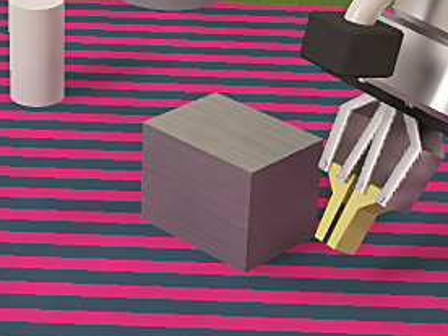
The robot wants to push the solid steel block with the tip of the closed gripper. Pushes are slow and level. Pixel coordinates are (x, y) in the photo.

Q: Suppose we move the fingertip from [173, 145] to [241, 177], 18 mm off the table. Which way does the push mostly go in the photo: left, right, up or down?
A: right

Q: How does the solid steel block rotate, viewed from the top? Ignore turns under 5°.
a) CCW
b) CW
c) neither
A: b
